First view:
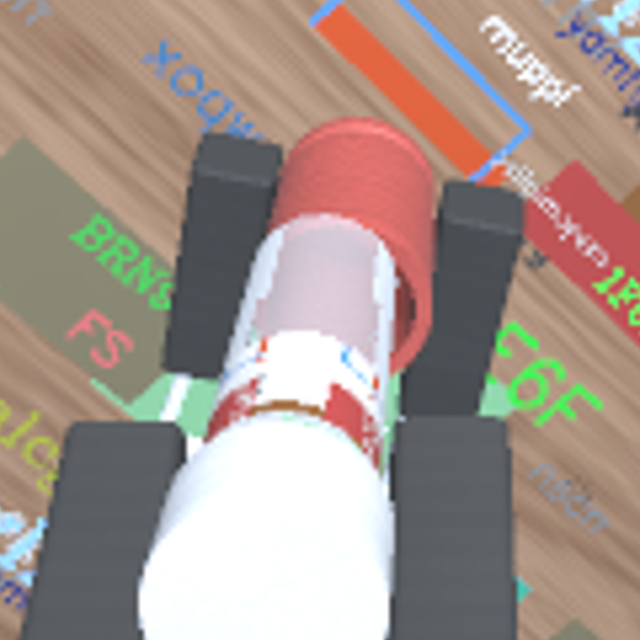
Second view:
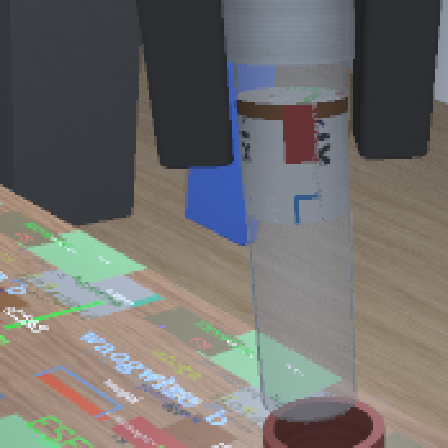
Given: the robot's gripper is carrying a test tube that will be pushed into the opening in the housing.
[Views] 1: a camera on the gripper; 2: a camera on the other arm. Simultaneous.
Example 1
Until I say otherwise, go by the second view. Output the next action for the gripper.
Swing the test tube's rear end 3 degrees closer to the camera, pivoting on its tip. Shift the test tube 2.0 mm right and 4.1 mm closer to the camera. Then guide it straight in.
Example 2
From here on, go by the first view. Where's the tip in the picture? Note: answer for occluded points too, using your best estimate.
[324, 279]
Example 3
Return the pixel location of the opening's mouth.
[342, 308]
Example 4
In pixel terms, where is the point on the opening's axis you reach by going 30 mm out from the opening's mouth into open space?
[323, 451]
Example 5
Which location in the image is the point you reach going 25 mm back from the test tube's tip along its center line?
[305, 381]
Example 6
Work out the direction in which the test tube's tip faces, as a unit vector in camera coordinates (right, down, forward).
[-0.01, -0.31, 0.95]
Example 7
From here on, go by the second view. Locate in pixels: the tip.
[309, 402]
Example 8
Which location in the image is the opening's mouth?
[323, 426]
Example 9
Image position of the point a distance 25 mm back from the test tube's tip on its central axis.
[300, 249]
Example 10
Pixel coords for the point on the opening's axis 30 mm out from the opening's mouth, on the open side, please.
[315, 241]
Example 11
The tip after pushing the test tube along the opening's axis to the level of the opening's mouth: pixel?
[310, 413]
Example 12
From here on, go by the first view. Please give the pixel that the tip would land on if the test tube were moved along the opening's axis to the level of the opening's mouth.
[325, 271]
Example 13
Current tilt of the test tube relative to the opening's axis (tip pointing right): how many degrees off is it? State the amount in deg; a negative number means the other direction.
1
